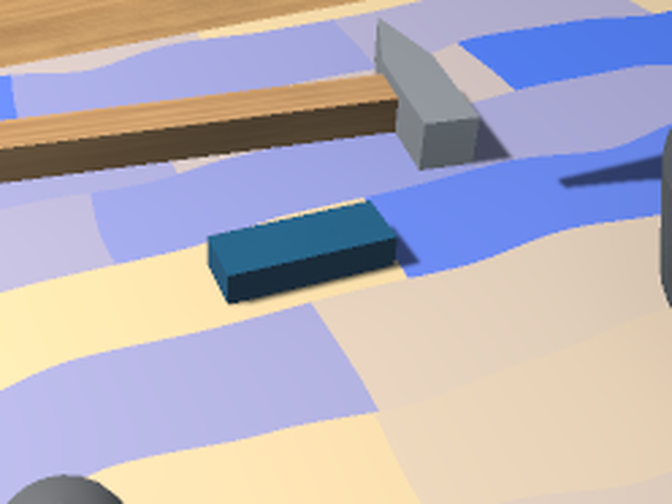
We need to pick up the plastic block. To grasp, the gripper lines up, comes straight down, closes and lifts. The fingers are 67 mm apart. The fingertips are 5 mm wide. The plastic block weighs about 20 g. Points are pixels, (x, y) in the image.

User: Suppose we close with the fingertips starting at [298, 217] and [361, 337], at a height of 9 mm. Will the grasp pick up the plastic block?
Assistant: Yes.
